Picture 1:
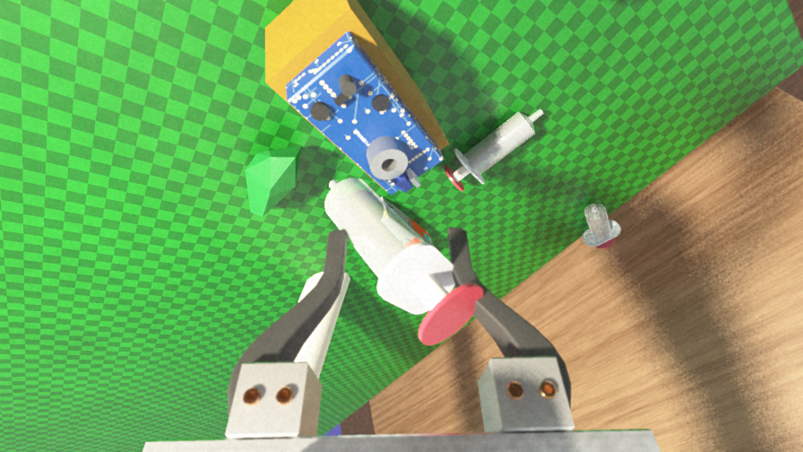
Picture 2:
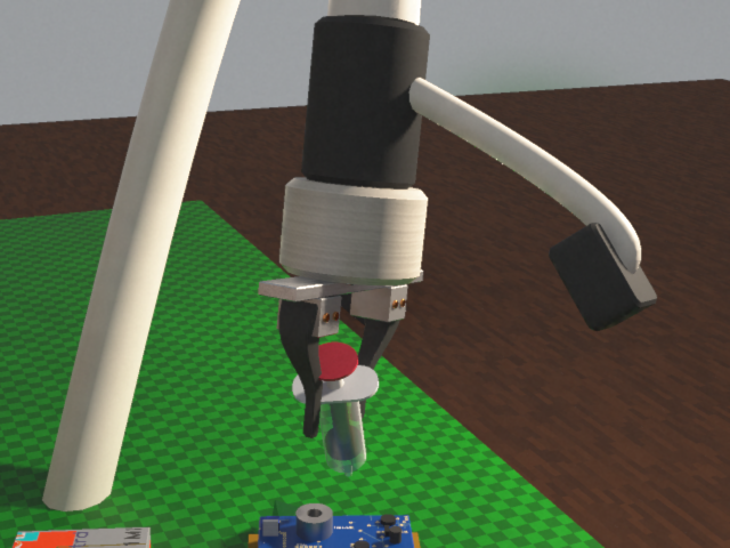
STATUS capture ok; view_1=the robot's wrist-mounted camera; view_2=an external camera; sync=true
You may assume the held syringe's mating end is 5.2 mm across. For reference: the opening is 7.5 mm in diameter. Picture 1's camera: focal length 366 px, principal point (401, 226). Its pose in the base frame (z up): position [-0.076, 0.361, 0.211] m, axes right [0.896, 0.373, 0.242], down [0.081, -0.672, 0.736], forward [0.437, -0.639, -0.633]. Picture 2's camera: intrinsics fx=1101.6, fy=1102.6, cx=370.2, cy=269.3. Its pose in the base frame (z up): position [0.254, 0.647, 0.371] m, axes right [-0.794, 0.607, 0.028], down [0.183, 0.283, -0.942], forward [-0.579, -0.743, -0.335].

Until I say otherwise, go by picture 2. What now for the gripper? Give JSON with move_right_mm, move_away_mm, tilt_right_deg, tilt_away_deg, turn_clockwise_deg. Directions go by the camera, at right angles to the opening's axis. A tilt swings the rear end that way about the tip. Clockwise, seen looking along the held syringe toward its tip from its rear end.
{"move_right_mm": -16.3, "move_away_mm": -21.1, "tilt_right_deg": 7, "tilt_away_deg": 20, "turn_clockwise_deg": 0}
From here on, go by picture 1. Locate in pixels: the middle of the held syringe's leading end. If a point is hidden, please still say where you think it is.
(333, 184)
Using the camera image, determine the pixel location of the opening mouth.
(389, 165)
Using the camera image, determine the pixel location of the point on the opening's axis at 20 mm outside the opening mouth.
(399, 194)
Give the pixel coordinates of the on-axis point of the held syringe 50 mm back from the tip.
(399, 257)
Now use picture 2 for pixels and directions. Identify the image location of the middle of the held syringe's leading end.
(348, 473)
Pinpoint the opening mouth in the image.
(314, 513)
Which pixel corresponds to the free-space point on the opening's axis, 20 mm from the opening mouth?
(314, 476)
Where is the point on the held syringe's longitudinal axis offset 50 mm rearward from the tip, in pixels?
(338, 403)
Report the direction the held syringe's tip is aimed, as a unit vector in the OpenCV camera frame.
[0.08, 0.77, 0.64]
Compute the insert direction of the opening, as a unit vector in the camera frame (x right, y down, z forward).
[-0.03, 0.94, 0.34]
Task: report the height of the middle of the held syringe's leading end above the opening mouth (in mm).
10 mm
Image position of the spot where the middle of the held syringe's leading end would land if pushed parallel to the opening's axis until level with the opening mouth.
(348, 490)
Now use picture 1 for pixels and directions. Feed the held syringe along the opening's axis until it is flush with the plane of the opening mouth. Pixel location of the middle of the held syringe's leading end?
(330, 169)
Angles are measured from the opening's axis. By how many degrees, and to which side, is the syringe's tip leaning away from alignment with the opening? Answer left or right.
21 degrees, left
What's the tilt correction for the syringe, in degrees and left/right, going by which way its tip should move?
21° right
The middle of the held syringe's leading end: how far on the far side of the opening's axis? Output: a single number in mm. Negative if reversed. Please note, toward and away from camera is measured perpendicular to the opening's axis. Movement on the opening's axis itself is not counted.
-6
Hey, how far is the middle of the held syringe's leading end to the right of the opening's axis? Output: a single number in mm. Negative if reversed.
-26
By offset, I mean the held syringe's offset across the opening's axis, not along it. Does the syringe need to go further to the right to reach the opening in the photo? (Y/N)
Y
